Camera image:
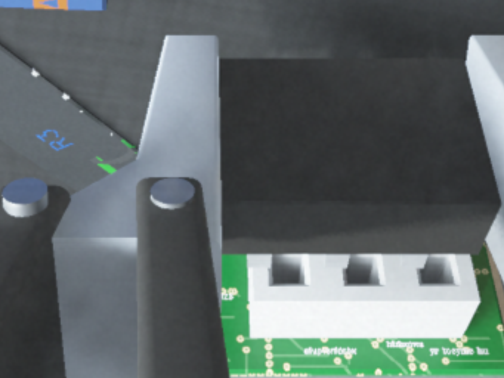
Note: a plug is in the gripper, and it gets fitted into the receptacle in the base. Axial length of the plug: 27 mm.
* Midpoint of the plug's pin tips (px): [330, 223]
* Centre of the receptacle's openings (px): [358, 233]
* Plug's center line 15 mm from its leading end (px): [340, 172]
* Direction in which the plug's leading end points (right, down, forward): [0.00, 0.67, 0.74]
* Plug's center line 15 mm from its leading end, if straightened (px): [340, 172]
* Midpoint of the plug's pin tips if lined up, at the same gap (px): [361, 221]
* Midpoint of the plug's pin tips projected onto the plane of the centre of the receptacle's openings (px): [328, 235]

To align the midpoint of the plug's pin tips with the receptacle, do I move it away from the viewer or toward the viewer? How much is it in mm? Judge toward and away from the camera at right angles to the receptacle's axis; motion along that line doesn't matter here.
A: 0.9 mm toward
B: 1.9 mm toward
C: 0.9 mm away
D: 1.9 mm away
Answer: D

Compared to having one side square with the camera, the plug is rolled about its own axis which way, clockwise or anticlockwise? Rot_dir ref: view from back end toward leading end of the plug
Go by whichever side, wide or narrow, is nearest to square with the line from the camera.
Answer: Anticlockwise
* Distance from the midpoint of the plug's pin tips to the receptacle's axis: 5.0 mm
